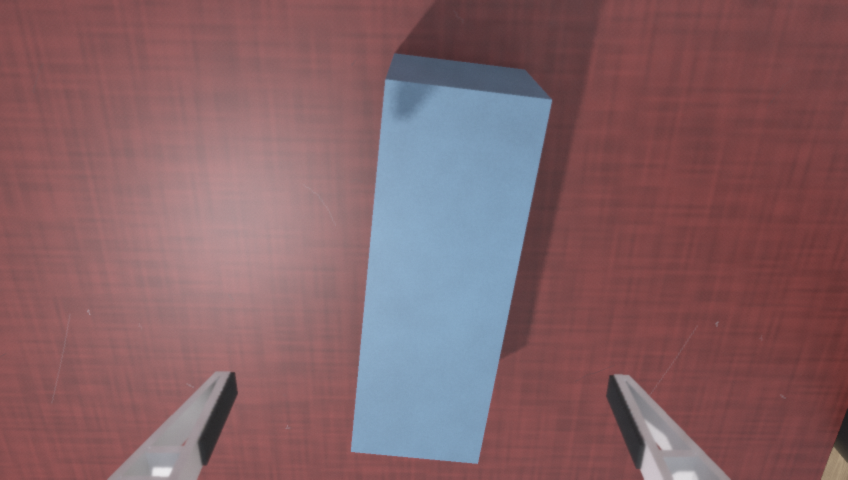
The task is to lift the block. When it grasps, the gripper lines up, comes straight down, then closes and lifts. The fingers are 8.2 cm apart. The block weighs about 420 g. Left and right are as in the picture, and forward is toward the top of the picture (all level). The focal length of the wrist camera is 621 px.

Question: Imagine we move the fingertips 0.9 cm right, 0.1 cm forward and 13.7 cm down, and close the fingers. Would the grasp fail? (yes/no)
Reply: no

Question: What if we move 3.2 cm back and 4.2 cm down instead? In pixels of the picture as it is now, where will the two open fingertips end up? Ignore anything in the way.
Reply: (288, 382) and (557, 384)
